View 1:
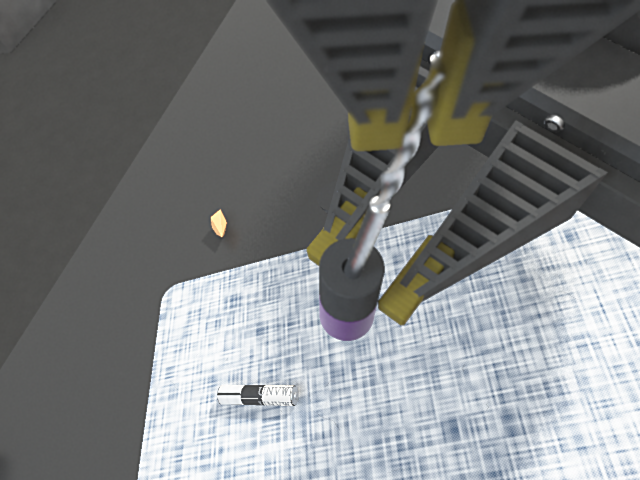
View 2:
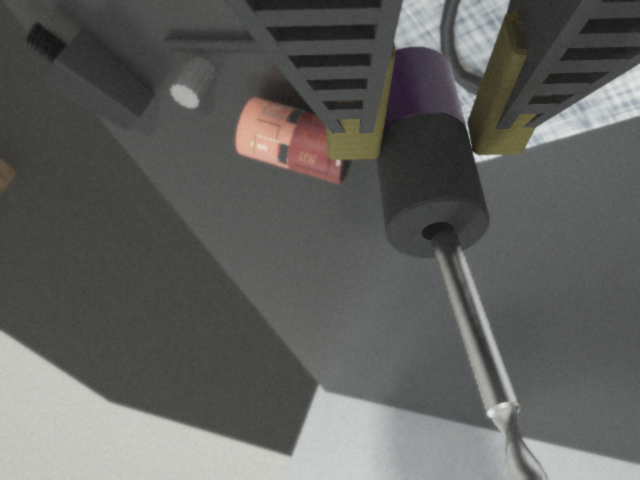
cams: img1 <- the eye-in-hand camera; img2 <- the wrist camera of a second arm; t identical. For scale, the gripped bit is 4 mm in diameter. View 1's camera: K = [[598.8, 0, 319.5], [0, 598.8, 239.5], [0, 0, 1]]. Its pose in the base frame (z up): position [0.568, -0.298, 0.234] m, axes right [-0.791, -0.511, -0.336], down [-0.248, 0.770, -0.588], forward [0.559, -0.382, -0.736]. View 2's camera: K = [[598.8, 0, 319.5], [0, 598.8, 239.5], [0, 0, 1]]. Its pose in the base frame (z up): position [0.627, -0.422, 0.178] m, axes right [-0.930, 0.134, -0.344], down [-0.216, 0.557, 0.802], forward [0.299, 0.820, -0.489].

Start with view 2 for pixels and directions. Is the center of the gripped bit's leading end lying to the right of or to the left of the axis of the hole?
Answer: right
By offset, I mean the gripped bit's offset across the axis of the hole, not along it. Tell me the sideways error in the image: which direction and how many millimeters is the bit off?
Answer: Right, 0.6 mm
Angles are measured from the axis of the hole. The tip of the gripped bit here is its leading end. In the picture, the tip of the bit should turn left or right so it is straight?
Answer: right
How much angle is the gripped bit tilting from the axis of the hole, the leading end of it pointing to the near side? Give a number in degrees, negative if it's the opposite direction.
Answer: -7
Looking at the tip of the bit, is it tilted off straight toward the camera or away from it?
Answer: Away
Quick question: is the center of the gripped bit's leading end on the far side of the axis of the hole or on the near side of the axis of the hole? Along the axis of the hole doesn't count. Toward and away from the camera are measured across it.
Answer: far side
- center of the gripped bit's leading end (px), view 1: (352,272)
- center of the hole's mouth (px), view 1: (352,266)
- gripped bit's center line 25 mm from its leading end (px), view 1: (377,212)
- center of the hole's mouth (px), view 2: (437,231)
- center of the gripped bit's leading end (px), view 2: (443,237)
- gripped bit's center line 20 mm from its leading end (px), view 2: (484,353)
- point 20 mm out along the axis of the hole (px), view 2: (462,359)
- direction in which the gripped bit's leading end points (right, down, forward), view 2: [-0.12, -0.73, 0.68]
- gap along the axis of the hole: 0.4 mm
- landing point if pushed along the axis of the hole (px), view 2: (442,235)
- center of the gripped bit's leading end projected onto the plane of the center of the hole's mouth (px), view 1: (352,272)
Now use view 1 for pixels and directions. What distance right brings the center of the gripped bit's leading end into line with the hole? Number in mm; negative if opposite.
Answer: -0.2
